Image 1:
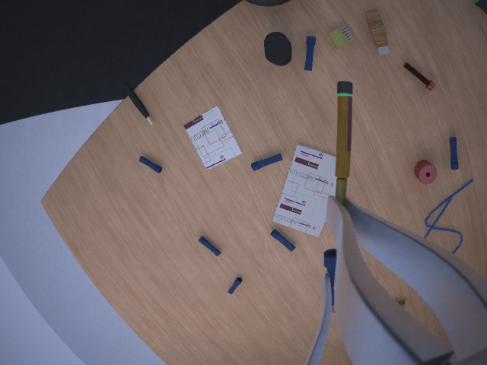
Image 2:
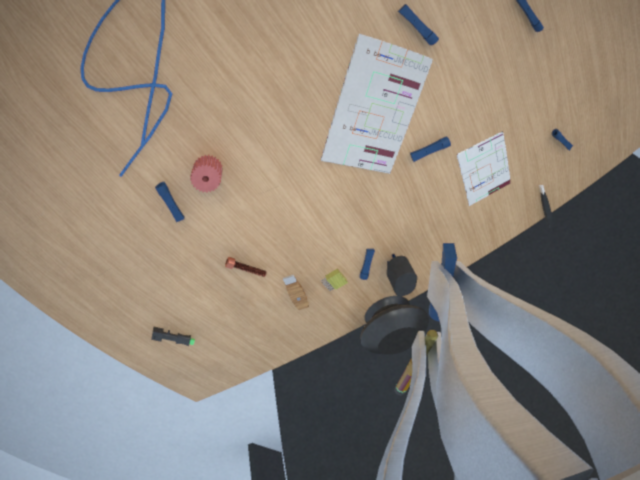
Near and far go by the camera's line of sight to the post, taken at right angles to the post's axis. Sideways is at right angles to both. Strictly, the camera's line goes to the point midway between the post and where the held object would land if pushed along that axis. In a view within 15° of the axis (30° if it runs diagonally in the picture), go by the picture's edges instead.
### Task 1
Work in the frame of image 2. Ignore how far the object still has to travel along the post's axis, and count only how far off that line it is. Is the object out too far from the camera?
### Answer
Yes
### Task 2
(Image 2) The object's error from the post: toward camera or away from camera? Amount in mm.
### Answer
Away from camera, 3.2 mm.
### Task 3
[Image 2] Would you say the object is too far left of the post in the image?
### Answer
Yes
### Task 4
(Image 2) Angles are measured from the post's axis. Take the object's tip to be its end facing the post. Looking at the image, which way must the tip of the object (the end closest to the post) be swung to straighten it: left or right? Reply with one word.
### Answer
left
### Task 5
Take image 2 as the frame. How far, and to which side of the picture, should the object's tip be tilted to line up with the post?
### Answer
10° to the left
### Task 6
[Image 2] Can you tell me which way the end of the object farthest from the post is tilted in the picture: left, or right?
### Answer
Left
